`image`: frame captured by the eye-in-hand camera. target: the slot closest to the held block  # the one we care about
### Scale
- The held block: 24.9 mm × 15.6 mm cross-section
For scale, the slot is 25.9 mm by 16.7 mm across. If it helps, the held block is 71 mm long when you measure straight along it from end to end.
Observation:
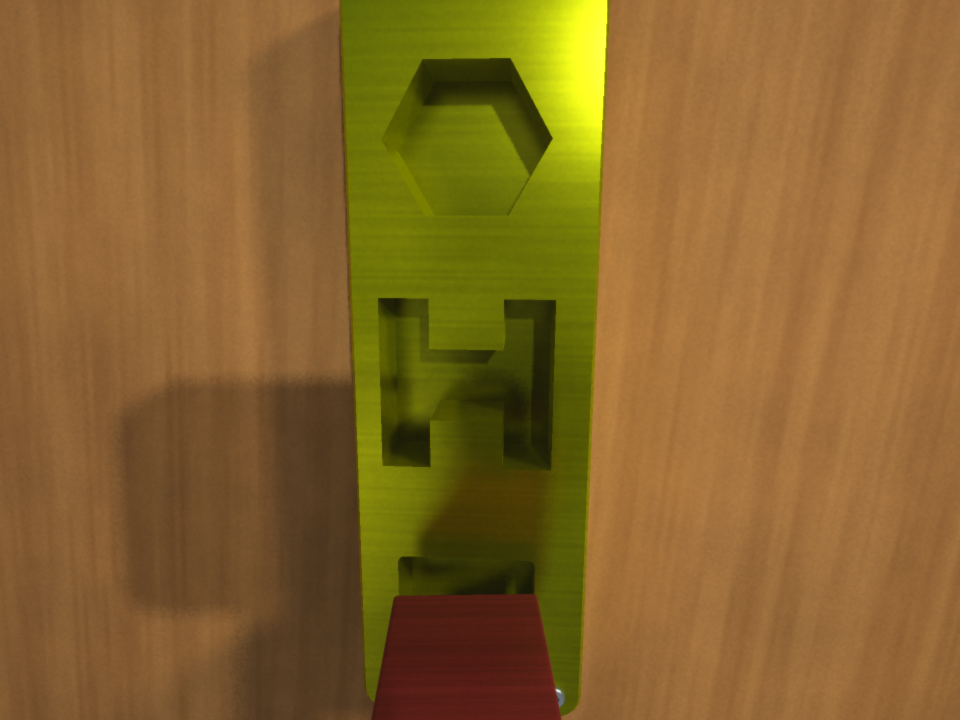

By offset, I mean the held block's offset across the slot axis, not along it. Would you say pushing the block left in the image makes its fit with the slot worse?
No
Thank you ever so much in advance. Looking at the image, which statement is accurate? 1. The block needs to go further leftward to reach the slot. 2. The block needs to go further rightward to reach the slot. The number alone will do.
1
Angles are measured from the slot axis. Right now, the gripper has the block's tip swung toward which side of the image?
Left
